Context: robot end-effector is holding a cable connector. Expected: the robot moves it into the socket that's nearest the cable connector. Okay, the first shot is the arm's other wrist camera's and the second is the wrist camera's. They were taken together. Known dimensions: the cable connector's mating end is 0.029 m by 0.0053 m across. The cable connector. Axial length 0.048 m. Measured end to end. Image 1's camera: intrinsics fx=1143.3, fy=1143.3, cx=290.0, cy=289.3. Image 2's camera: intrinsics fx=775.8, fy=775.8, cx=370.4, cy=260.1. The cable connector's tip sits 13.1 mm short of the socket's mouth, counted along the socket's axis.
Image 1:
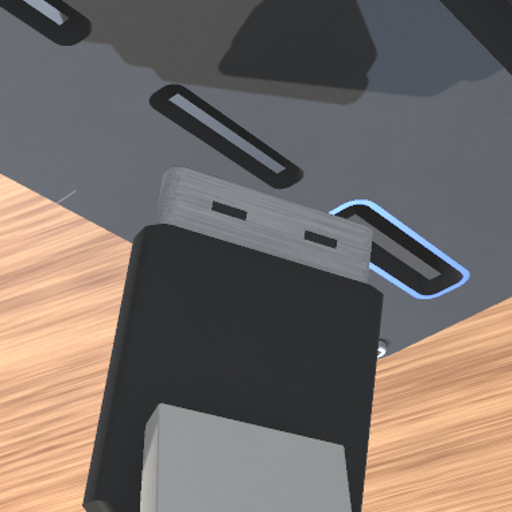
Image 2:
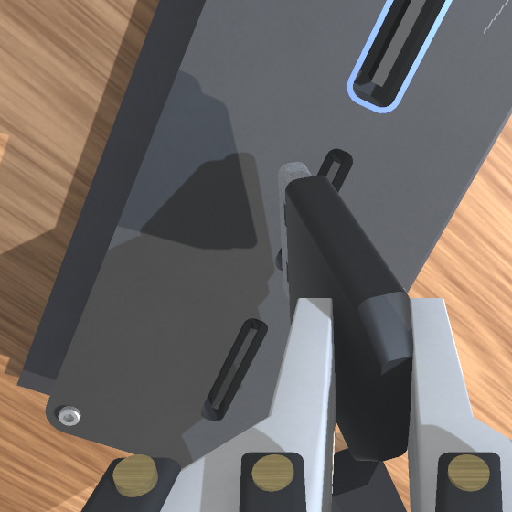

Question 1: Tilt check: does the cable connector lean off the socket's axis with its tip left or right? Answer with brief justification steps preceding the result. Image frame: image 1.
Tip at [271, 203]
20 mm back along its center line: [249, 349]
If it were straight, that would be at [295, 337]
The difference has a component of 46.8 px left
At about 8.24 px/mm, that's 46.8 / 8.24 = 5.7 mm
Its tail end leans asin(5.7 / 20) = 17° that way, so its tip points right
So: right

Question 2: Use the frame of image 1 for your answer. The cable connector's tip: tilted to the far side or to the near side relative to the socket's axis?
near side

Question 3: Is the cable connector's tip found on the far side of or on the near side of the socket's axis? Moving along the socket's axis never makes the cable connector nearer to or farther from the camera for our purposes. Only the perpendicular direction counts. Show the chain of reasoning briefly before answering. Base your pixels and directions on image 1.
Image 1: tip at [271, 203], socket at [231, 140]
Image 2: tip at [294, 230], socket at [312, 213]
Let g be the gap along the axis, d the offset away from image 1's camera, and s the offset to the right in image 1
s ≈ 3.9 mm
In image 1 it looks 8.8 mm out along the axis: 0.77 g + 0.63 d - 0.01 s = 8.8
In image 2 it looks -3.7 mm across the axis (right is positive): 0.88 d - 0.48 s = -3.7
Solving: g = 13.2 mm, d = -2.1 mm
So: near side

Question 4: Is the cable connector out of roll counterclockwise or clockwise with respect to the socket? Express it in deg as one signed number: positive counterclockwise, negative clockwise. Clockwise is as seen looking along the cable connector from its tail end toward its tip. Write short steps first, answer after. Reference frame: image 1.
Across its tip, its midline runs from [166, 169] to [369, 234]
Matched to the socket, that would run from [197, 153] to [335, 246]
So it's rolled about 27° counterclockwise
So: 27
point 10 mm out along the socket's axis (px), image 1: [240, 198]
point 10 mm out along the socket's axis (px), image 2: [314, 233]
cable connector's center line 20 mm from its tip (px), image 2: [329, 293]
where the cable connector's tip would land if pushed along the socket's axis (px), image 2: [293, 203]
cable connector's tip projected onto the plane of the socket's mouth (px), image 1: [257, 125]

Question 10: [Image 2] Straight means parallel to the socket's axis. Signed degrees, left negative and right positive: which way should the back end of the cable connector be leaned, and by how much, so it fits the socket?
-17°

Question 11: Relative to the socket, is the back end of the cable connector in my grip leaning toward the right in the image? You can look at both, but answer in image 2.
Yes

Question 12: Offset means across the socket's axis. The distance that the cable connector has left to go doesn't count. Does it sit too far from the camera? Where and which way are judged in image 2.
No.
